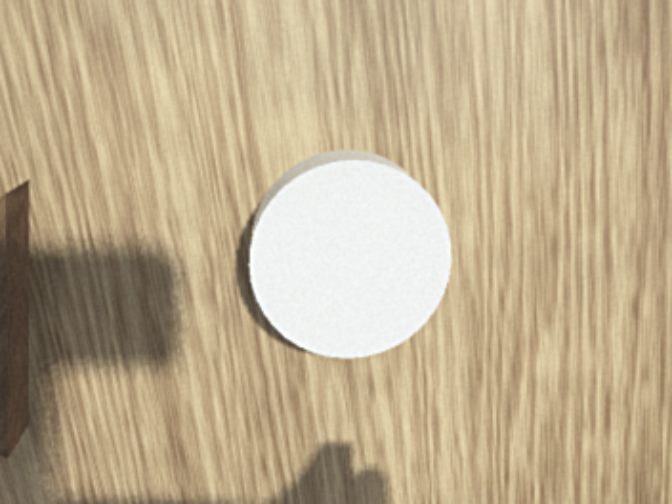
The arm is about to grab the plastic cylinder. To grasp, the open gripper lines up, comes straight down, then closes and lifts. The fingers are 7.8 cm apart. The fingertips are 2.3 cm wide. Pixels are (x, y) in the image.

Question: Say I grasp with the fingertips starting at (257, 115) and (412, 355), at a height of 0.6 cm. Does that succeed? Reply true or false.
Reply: true
